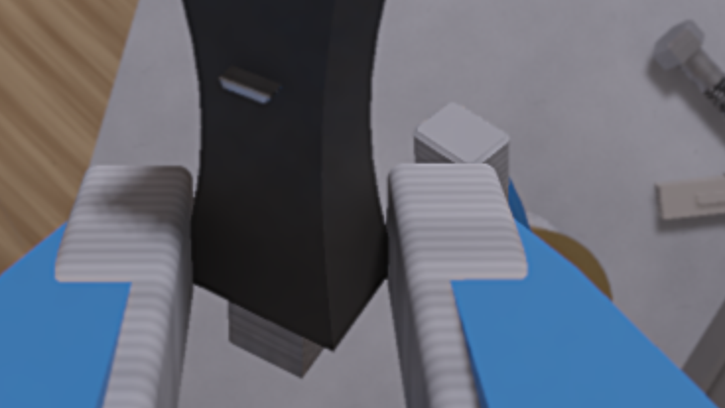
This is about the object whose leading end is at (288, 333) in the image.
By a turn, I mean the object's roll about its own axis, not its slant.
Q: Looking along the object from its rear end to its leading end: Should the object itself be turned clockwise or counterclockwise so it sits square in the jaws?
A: Counterclockwise

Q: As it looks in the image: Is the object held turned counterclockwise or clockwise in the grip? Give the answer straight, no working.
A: Clockwise

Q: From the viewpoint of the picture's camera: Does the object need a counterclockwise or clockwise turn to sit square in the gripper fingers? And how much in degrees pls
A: Counterclockwise, 32 degrees

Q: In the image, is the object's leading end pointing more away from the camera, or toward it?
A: Away
